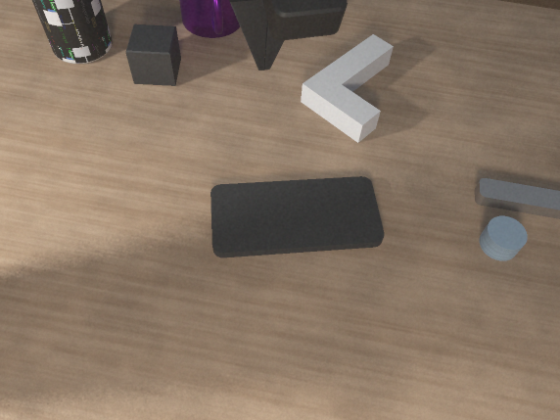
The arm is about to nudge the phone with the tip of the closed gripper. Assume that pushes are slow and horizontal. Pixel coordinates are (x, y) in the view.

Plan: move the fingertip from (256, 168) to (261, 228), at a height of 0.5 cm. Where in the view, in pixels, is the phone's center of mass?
(295, 215)

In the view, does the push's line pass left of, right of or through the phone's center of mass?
Left of it

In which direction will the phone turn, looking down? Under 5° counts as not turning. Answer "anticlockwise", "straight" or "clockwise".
anticlockwise
